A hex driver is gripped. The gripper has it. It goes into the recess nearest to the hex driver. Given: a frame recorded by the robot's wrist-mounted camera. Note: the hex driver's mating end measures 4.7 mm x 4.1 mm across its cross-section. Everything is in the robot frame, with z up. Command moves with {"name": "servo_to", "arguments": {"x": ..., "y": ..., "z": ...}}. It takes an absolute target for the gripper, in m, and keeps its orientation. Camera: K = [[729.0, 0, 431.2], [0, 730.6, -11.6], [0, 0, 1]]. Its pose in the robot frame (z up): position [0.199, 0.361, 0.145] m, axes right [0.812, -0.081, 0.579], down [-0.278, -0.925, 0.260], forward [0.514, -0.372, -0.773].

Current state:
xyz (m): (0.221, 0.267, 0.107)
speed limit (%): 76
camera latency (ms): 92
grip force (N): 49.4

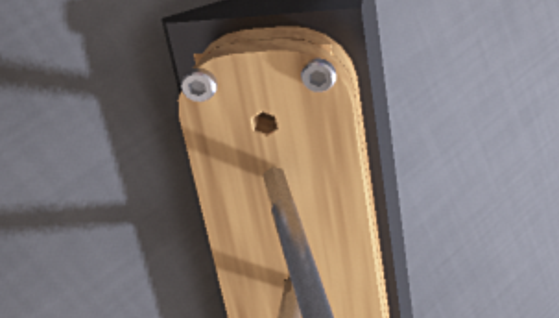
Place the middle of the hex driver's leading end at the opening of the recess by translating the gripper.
{"name": "servo_to", "arguments": {"x": 0.222, "y": 0.278, "z": 0.106}}
